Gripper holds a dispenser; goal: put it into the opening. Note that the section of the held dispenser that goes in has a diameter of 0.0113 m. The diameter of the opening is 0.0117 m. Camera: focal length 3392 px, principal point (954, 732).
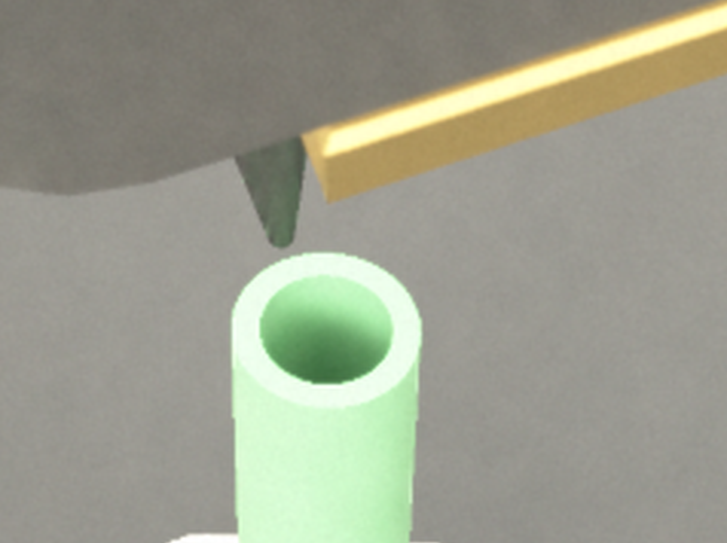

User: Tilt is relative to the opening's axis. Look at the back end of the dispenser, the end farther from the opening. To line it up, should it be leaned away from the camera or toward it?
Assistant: Away
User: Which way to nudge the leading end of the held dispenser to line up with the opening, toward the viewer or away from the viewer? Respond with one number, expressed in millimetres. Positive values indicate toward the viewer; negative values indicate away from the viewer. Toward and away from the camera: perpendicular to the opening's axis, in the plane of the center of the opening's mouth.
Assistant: -1.2
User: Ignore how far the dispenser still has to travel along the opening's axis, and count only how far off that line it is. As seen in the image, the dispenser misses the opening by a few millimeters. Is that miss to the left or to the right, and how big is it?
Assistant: To the left, 3.9 mm
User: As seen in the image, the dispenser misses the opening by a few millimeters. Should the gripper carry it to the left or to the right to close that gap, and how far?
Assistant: To the right, 3.9 mm
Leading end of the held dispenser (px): (280, 235)
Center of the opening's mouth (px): (326, 329)
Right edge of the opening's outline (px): (393, 331)
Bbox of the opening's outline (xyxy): [259, 275, 393, 384]
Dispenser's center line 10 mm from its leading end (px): (275, 194)
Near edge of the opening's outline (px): (326, 385)
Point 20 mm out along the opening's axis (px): (328, 193)
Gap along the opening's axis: 15.6 mm
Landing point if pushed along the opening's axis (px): (281, 340)
